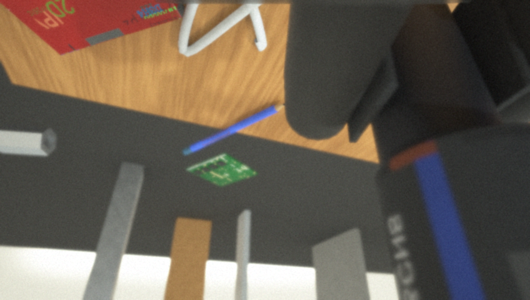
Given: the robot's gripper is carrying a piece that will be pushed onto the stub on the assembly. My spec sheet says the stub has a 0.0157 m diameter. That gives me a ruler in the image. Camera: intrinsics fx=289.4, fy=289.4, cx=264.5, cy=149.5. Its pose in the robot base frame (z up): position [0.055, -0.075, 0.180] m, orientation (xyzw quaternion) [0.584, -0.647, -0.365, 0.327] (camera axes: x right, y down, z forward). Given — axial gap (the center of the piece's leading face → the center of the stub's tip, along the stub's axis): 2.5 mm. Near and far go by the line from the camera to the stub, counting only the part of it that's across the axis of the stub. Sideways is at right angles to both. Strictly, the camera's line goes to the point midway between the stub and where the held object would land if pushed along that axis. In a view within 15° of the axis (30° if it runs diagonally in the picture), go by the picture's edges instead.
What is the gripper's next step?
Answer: Move the piece 1.9 mm to the left and 1.9 mm away from the viewer. Then slide it straight on.
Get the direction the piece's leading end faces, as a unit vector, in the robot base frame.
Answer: [0.06, 0.00, -1.00]
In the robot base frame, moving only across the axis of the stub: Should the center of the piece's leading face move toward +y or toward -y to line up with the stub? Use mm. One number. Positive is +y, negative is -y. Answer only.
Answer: 0.7
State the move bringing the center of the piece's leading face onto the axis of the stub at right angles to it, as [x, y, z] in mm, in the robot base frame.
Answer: [-2.6, 0.7, -0.2]
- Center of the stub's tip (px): [439, 158]
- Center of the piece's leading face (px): [460, 166]
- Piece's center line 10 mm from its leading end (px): [489, 249]
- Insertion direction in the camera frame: [-0.01, -0.88, 0.47]
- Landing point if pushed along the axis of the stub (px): [454, 148]
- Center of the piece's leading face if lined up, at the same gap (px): [445, 174]
